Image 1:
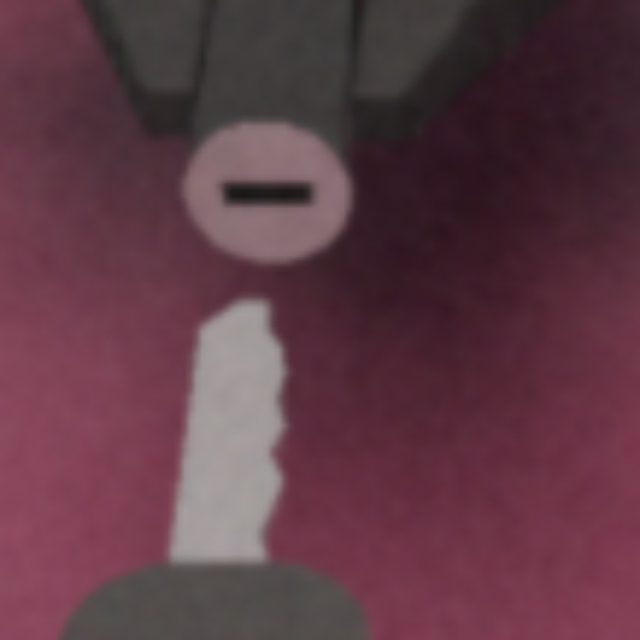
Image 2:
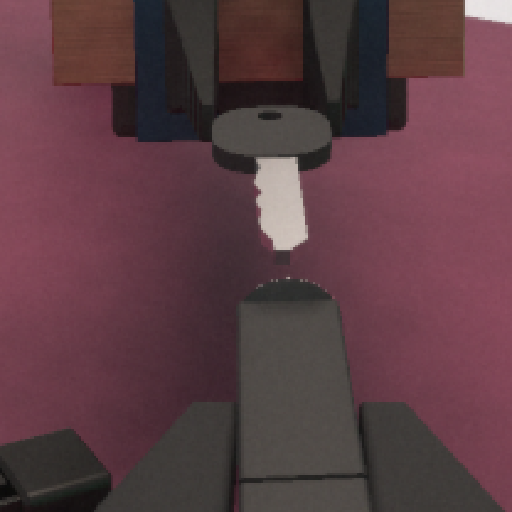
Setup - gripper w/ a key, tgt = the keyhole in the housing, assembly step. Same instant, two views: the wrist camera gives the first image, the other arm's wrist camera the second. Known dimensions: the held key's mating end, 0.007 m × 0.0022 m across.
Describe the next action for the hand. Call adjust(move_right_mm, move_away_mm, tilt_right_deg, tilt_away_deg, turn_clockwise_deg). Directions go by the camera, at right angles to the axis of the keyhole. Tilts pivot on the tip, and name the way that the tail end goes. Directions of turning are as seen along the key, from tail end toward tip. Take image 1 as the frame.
adjust(0.1, 0.0, 0, 0, 0)
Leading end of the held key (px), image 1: (252, 315)
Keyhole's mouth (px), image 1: (267, 193)
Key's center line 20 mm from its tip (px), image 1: (233, 494)
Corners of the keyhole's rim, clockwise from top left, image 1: (220, 180), (312, 180), (314, 206), (223, 206)
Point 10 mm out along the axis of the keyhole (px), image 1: (259, 267)
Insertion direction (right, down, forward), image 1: [0.00, -0.68, 0.73]
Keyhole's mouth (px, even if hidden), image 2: (287, 327)
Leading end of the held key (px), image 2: (282, 257)
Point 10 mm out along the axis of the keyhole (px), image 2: (284, 282)
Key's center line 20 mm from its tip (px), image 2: (276, 188)
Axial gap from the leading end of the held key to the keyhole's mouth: 16.0 mm
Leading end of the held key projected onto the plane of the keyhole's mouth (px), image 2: (288, 327)
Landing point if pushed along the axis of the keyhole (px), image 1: (266, 193)
